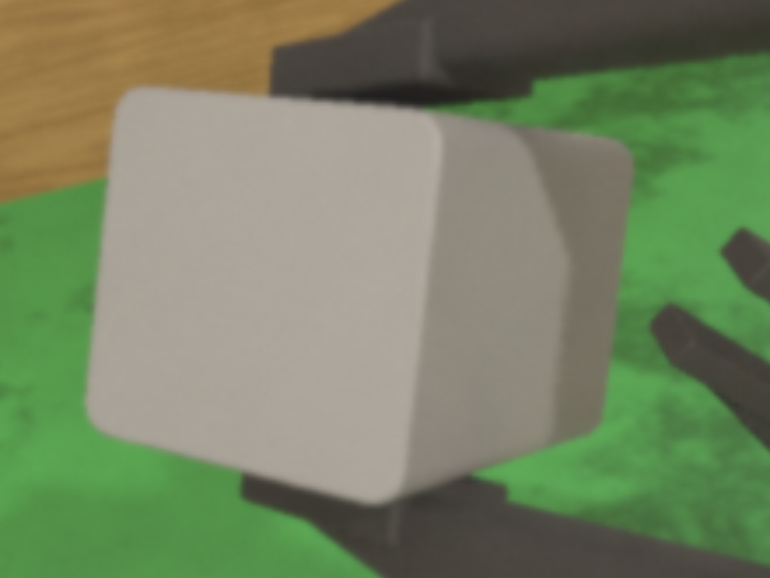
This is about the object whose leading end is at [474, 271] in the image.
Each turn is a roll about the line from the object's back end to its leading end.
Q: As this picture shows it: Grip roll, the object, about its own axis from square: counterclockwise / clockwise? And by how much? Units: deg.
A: Clockwise, 5 degrees
